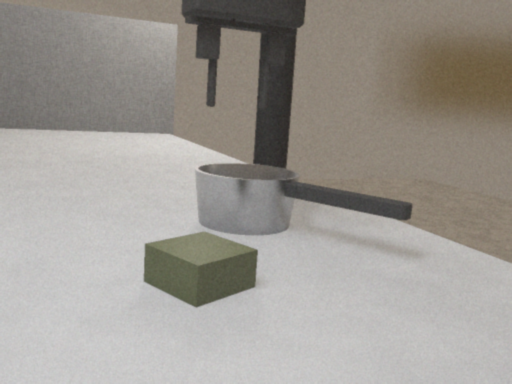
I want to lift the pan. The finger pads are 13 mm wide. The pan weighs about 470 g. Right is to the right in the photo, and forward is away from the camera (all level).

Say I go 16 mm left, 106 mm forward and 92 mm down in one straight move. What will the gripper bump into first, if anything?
The pan
